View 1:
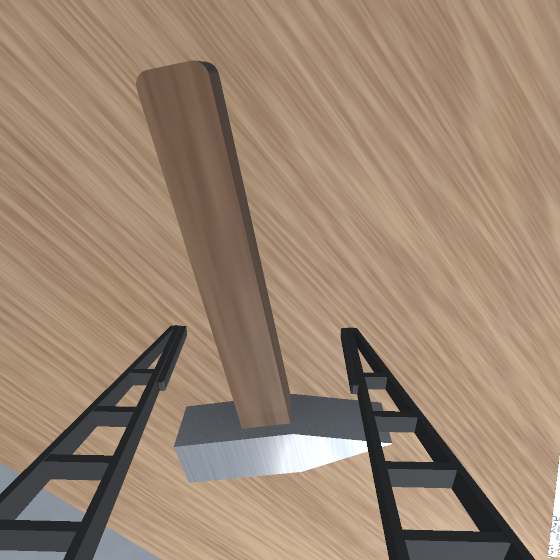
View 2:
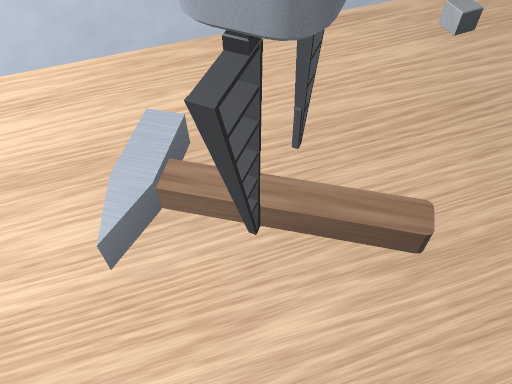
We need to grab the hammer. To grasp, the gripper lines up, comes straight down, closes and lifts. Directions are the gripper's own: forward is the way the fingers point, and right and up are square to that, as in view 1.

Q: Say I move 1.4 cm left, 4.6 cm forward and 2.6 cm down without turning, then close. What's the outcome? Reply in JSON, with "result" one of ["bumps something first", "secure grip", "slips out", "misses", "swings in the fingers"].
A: {"result": "swings in the fingers"}

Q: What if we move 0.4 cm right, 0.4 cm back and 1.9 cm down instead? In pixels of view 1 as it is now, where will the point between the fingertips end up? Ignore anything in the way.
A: (274, 375)

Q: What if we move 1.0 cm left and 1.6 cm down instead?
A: (240, 362)
